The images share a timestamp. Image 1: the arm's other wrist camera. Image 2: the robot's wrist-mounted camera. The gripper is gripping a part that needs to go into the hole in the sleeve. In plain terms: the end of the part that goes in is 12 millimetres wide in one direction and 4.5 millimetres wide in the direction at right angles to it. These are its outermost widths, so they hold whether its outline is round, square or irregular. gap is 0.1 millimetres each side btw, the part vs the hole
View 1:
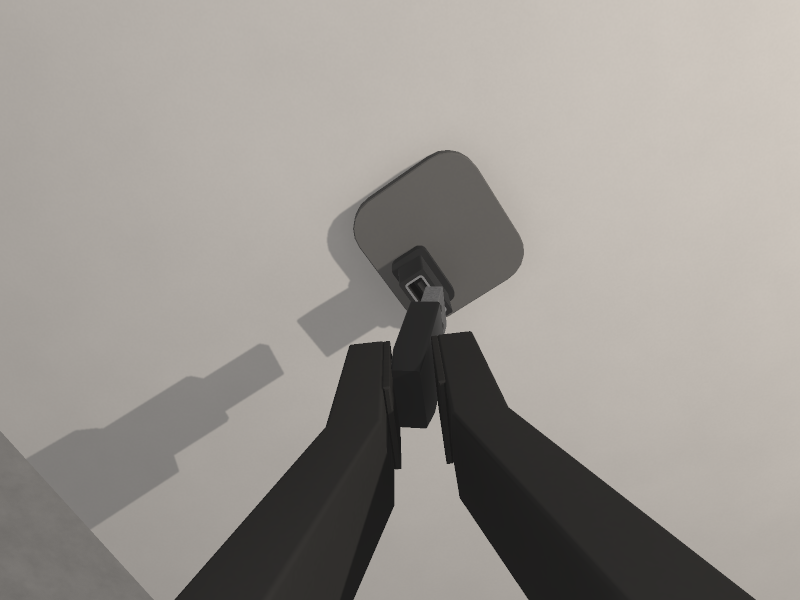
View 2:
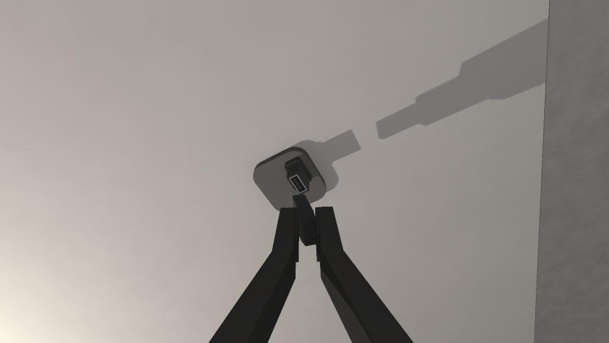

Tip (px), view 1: [436, 305]
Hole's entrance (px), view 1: [426, 298]
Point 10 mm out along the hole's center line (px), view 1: [428, 312]
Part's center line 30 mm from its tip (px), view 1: [415, 379]
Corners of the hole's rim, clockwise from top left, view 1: [407, 285], [421, 276], [444, 310], [430, 318]
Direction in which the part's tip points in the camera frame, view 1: [0.21, -0.52, 0.83]
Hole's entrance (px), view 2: [298, 184]
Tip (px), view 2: [294, 198]
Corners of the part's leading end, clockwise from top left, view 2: [290, 190], [297, 189], [298, 206], [291, 208]
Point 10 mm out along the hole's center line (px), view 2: [298, 193]
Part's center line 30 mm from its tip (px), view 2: [306, 225]
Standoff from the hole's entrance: 12.2 mm
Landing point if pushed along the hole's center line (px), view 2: [294, 187]
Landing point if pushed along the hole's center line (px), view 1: [433, 289]
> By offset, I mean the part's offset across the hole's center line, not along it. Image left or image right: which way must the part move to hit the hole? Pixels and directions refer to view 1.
Image left
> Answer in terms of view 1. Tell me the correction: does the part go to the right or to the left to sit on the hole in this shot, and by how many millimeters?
To the left, 2.4 millimeters
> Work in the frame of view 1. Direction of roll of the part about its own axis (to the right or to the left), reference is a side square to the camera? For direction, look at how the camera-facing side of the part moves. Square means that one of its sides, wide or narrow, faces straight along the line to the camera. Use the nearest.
Left
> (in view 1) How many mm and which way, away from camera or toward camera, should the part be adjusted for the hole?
2.3 mm away from the camera.
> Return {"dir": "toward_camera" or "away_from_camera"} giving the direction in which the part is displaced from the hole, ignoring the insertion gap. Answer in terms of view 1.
{"dir": "toward_camera"}
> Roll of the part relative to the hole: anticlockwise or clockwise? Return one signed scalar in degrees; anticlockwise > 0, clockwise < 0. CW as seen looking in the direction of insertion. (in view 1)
-28
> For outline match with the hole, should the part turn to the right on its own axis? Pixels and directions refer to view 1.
No
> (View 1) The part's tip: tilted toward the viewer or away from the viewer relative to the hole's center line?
Toward
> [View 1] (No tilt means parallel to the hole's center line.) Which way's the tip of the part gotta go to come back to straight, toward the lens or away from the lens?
Away
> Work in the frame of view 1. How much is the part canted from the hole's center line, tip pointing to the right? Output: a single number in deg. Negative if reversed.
+14
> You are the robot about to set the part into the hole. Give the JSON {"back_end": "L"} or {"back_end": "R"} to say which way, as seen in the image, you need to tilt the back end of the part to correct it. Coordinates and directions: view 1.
{"back_end": "R"}
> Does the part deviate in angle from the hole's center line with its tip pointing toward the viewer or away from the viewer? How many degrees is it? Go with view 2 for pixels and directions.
Away, 9°
